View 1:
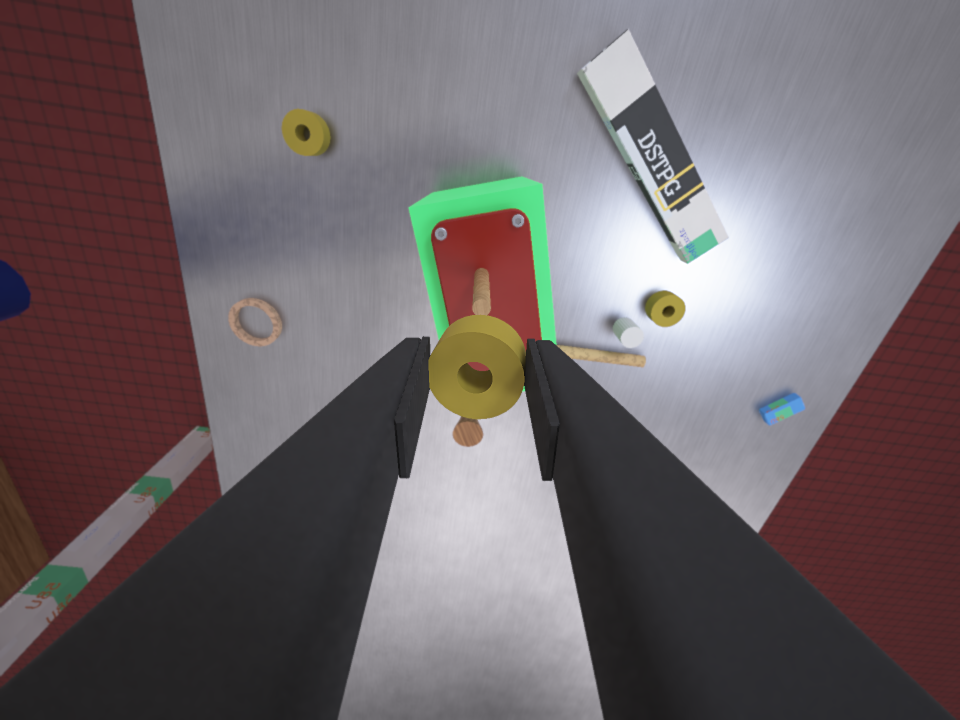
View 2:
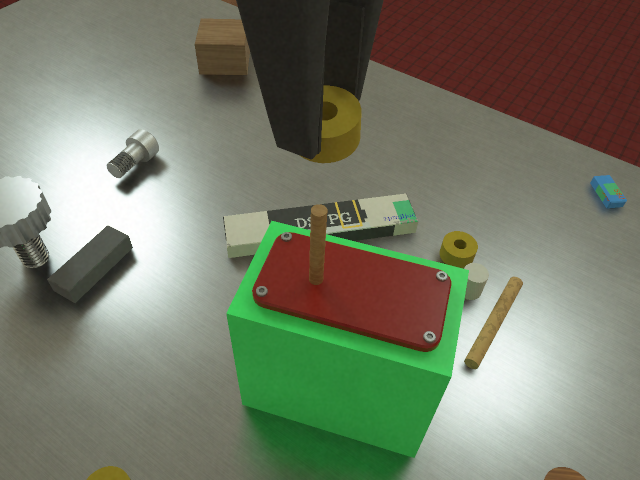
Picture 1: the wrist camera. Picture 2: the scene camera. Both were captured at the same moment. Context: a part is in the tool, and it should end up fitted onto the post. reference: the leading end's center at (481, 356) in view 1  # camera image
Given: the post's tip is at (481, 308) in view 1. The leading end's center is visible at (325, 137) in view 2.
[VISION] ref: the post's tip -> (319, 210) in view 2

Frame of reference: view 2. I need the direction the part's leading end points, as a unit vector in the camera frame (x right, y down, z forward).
[0.03, 0.55, 0.83]
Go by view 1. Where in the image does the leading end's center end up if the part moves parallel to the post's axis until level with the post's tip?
(481, 310)
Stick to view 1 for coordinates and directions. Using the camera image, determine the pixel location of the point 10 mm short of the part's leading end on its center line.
(476, 372)
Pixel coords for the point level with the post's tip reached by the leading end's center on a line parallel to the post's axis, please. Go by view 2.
(321, 211)
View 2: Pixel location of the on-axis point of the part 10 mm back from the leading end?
(324, 117)
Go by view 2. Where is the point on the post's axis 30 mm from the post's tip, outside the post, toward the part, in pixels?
(321, 156)
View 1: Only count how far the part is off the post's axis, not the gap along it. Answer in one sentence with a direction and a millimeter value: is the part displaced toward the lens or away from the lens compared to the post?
It is displaced 1.1 mm away from the lens.
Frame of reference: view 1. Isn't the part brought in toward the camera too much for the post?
No
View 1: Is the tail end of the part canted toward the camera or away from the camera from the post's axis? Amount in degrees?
0°
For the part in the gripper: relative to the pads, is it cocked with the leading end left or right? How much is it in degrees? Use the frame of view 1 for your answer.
right, 8°
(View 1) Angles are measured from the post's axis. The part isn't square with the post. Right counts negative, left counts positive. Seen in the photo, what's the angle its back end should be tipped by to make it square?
-8°
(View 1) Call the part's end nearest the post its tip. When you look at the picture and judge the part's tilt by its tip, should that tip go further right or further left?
The tip should go further left.
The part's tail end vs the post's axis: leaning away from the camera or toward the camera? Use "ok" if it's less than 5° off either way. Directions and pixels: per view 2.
toward
